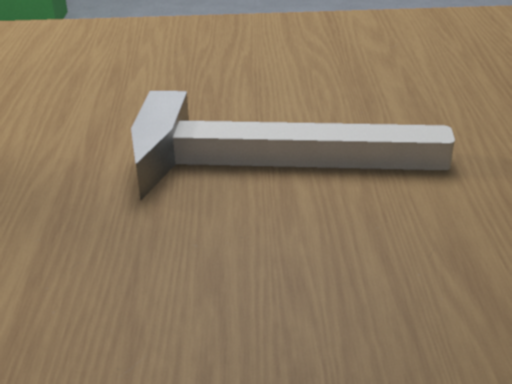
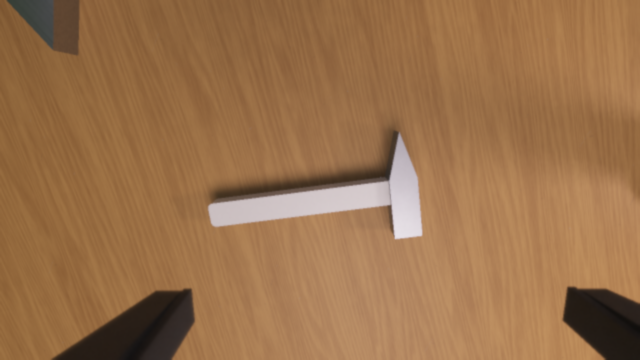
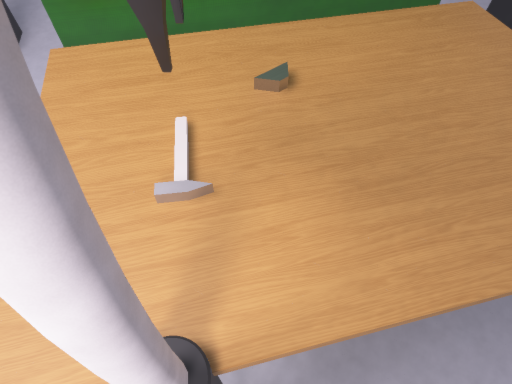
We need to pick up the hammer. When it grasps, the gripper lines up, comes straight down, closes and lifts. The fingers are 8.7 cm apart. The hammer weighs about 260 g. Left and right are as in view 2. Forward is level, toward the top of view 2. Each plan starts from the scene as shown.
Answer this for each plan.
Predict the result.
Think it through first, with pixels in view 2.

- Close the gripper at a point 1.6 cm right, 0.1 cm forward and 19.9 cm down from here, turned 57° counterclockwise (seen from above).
Open fingertips: (332, 208) and (392, 115)
Their height above the table: 1.2 cm
Way in: a finger hits the hammer at (327, 207).
Answer: A finger hits the hammer on the way in.

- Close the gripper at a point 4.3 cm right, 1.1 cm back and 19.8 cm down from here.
Open fingertips: (340, 179) and (450, 178)
Their height above the table: 1.3 cm
Way in: clear.
The fingers overlap it by 0.9 cm from their tips.
Width at the pads: 2.3 cm
Once gripped, the pads press on it about 5° from head-on.
Weight: about 260 g
Center of mass: (391, 194), 1.2 cm horizontally from the middle of where it's gripped
The pads can hold that.
Answer: It's held firmly, and lifts cleanly.
